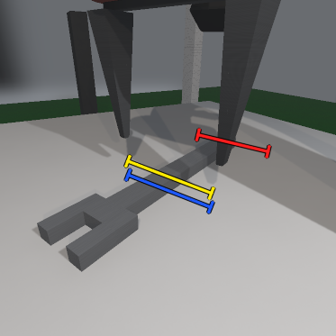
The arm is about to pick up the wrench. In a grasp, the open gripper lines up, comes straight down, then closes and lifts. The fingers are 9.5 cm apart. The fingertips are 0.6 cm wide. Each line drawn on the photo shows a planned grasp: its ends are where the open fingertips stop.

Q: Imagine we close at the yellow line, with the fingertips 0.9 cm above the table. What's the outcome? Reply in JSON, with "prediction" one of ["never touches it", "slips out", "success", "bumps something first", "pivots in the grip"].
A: {"prediction": "success"}
